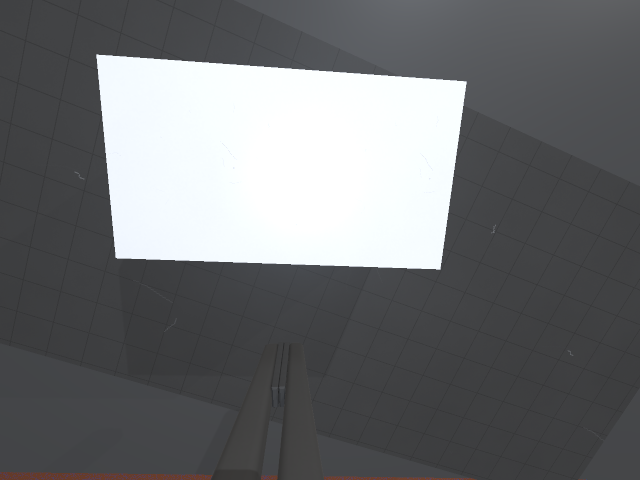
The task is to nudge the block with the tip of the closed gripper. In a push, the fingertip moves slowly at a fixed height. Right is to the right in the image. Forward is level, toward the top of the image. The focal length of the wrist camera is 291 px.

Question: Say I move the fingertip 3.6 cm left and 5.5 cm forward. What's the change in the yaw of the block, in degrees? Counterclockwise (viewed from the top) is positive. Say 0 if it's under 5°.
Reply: -16
